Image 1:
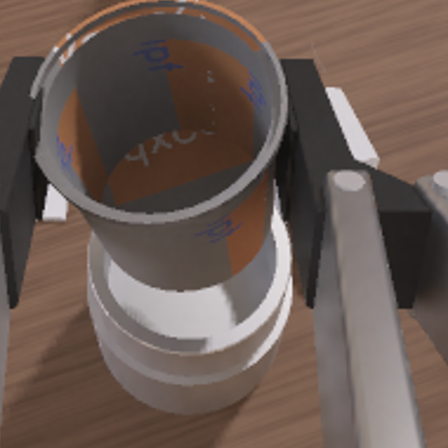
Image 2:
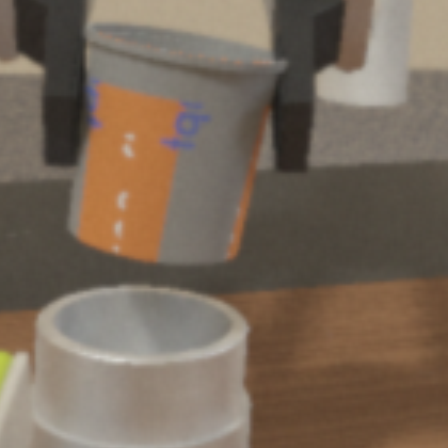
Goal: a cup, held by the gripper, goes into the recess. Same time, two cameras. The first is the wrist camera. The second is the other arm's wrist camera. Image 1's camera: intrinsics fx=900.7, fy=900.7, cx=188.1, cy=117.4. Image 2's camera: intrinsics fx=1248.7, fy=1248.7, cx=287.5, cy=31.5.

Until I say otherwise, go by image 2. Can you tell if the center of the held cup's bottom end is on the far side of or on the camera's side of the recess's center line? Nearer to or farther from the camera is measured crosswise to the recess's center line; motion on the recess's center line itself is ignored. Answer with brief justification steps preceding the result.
Image 2: lower end at (153,236), recess at (143,320)
Image 1: lower end at (184,206), recess at (189,252)
Let g be the gap along the axis, d the offset away from image 2's camera, and s the offset to the right in image 2
s ≈ 1.2 mm
In image 2 it looks 18.6 mm out along the axis: 0.94 g + 0.35 d = 18.6
In image 1 it looks 10.0 mm out along the axis: 0.37 g - 0.93 d - 0.02 s = 10.0
Solving: g = 20.7 mm, d = -2.5 mm
Answer: Camera's side
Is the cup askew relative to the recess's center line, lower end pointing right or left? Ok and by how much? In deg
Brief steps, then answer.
Lower end at (153,236)
30 mm back along its center line: (175,108)
If it were straight, that would be at (161,107)
The difference has a component of 14.9 px right
At about 4.47 px/mm, that's 14.9 / 4.47 = 3.3 mm
Its rear end leans asin(3.3 / 30) = 6° that way, so its lower end points left
Answer: 6° left
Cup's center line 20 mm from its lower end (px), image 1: (173,165)
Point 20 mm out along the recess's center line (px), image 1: (190,217)
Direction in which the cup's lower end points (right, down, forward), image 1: [0.11, 0.49, 0.87]
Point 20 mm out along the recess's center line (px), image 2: (148,236)
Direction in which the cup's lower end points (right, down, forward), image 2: [-0.18, 0.98, 0.09]
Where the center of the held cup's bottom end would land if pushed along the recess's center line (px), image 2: (148,324)
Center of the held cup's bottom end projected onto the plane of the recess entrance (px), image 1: (184,243)
